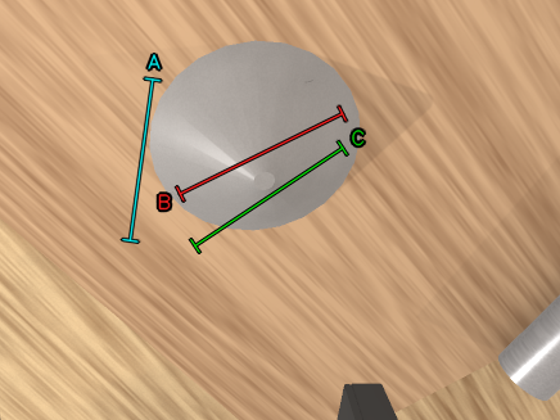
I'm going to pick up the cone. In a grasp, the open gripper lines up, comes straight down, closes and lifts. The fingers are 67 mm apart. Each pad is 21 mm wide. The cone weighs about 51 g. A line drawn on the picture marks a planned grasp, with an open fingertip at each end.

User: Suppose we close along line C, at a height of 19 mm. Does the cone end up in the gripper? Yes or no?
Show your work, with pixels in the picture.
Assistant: Open fingertips: (195, 245) and (342, 148)
Way in: clear.
The fingers overlap it by 11 mm from their tips.
They meet a corner or a slope.
That's too steep for friction to hold.
Answer: No
